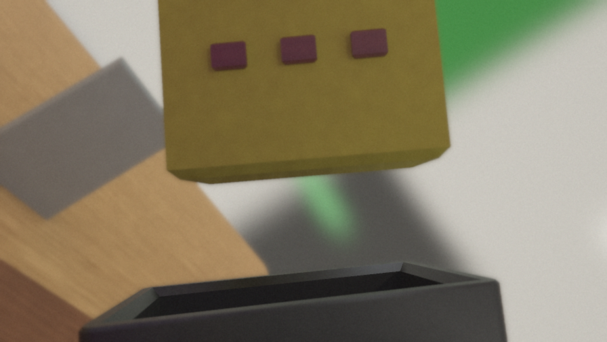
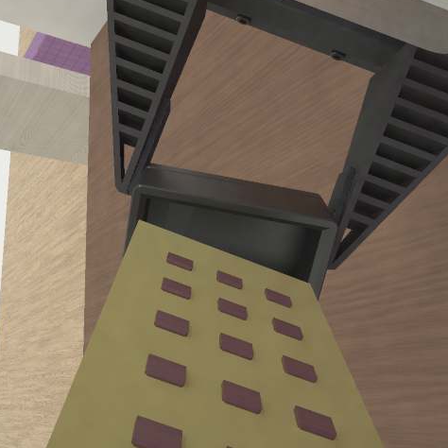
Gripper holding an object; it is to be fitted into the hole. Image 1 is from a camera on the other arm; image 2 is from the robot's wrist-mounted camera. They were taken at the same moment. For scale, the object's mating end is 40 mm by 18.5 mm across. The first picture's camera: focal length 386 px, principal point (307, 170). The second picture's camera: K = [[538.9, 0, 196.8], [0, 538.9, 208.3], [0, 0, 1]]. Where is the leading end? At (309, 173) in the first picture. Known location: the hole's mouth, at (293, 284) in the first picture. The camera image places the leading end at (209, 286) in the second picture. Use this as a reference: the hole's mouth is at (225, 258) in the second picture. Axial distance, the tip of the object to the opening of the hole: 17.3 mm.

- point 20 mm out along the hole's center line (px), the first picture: (284, 158)
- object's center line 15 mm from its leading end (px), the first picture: (302, 83)
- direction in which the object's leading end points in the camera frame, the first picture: [0.08, 0.99, -0.08]
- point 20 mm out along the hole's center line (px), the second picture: (226, 295)
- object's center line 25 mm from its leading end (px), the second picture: (210, 343)
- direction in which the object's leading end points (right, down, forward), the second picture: [0.02, -0.28, 0.96]
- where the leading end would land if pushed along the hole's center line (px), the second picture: (210, 255)
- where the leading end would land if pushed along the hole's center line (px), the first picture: (318, 281)

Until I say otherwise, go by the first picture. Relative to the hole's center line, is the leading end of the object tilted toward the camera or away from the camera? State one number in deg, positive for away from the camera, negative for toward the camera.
3

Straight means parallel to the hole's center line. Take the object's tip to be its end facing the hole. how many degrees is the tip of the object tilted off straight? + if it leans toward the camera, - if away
-3°

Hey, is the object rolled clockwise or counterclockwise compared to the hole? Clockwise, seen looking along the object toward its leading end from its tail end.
clockwise

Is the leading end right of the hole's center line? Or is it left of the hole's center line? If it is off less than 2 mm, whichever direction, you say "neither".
right

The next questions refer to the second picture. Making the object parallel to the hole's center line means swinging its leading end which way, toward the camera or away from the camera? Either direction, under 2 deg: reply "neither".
toward
